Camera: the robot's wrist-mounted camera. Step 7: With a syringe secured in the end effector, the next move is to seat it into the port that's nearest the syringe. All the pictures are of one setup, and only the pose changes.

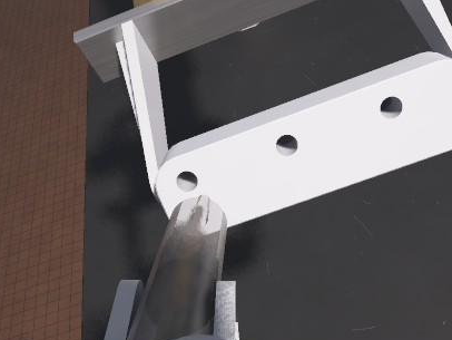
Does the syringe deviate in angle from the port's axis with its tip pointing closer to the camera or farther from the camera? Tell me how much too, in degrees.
0°
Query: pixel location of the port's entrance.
[187, 181]

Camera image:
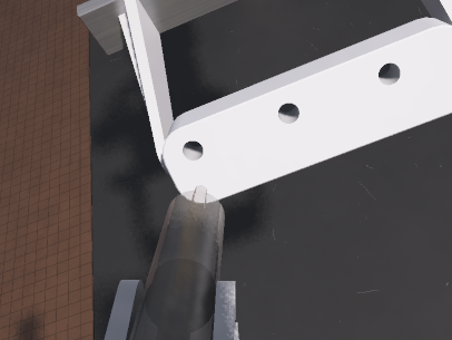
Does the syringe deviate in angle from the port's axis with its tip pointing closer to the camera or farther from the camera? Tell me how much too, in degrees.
0°
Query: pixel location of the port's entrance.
[193, 150]

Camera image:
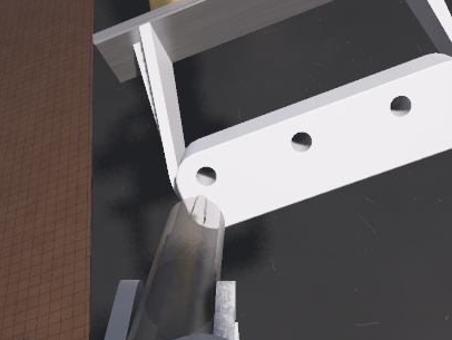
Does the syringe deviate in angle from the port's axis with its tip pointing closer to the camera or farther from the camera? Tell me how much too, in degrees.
0°
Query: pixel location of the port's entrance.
[206, 176]

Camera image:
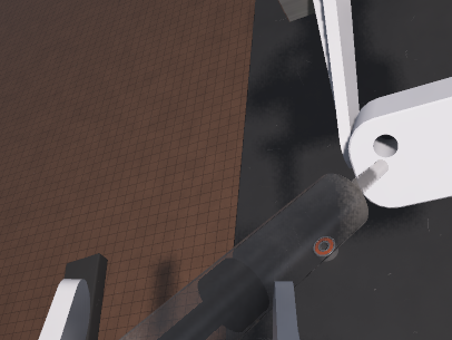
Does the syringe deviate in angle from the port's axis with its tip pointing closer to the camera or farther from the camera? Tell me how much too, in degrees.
Closer, 15°
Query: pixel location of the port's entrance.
[385, 146]

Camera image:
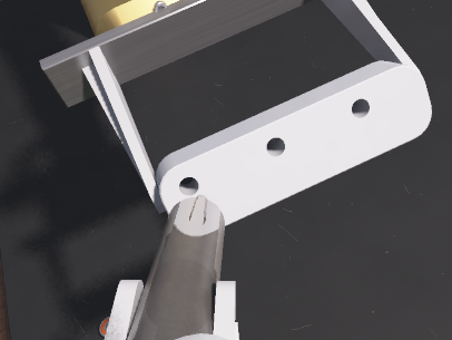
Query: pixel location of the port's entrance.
[189, 186]

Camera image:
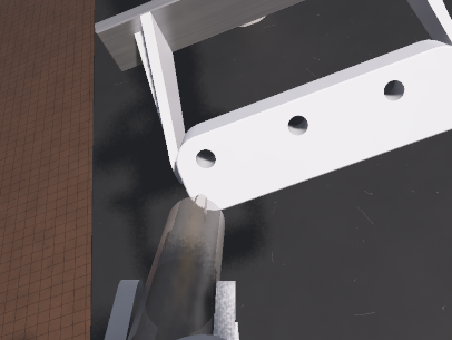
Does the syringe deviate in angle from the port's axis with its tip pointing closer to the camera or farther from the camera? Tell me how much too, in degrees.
0°
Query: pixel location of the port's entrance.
[205, 159]
